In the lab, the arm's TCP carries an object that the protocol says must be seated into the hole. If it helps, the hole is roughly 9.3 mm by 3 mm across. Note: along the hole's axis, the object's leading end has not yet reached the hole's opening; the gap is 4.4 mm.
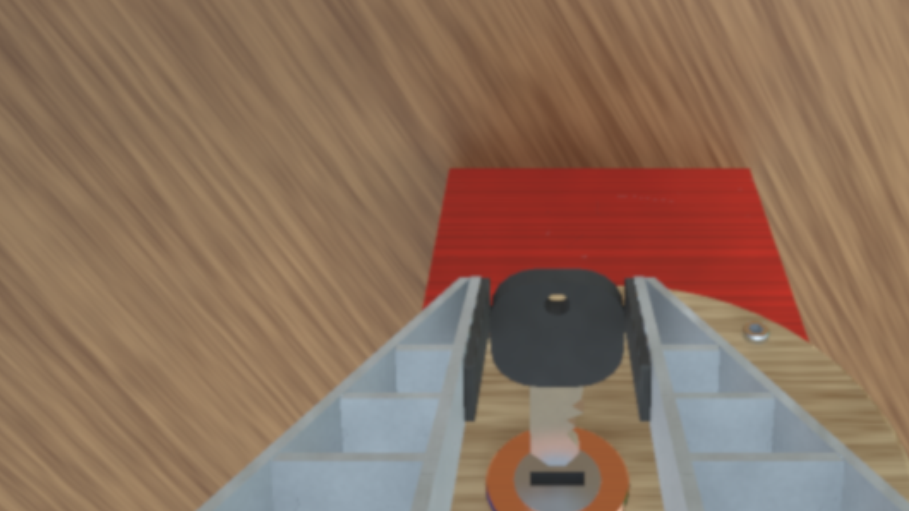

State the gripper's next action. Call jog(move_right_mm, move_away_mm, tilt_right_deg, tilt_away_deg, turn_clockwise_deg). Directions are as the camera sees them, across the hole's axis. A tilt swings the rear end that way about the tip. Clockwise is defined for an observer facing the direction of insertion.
jog(0.0, -0.2, 0, 0, 0)
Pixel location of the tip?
(557, 459)
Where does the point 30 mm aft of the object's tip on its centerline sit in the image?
(557, 321)
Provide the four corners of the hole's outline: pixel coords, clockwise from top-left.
(530, 471), (584, 471), (585, 486), (529, 486)
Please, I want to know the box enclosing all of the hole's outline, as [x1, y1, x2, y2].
[529, 471, 585, 486]
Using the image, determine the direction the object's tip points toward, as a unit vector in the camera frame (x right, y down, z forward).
[0.00, 0.89, 0.46]
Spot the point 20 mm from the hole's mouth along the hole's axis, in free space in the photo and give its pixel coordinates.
(557, 391)
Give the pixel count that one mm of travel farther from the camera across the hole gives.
4.8
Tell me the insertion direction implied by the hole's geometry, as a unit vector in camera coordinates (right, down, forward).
[0.00, 0.89, 0.46]
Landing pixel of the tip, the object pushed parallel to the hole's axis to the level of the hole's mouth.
(557, 478)
